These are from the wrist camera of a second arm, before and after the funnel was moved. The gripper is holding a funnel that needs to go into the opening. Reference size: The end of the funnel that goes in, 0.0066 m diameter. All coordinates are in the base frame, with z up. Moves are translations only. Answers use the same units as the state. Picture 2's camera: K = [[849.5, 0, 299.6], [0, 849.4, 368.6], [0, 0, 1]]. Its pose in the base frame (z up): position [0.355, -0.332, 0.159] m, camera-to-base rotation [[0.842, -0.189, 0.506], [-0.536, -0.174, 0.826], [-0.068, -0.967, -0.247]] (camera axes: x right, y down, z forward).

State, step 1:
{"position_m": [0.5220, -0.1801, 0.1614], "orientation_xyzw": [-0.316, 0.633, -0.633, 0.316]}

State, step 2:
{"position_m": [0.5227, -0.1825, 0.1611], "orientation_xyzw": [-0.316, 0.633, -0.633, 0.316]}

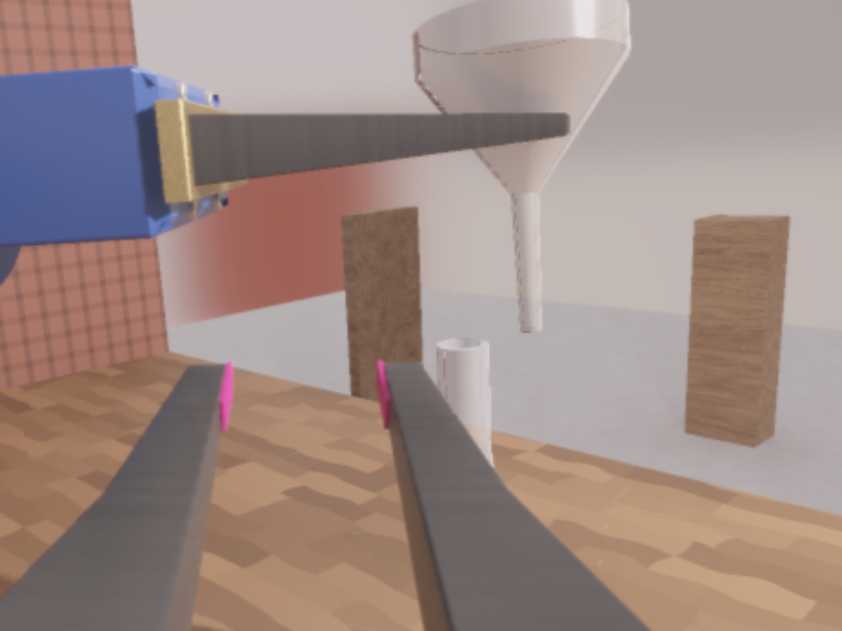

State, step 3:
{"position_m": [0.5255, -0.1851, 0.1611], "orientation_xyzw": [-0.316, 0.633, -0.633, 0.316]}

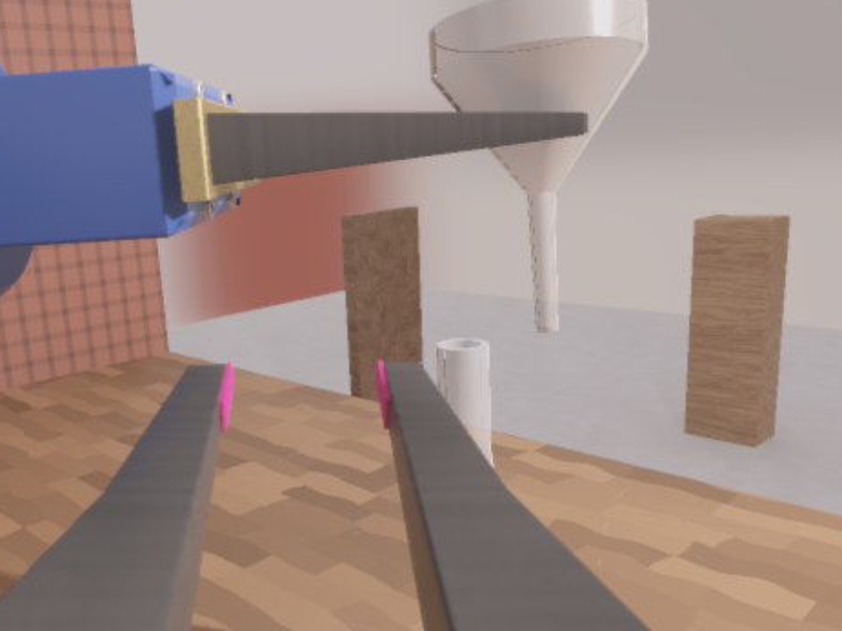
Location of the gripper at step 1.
[0.5220, -0.1801, 0.1614]
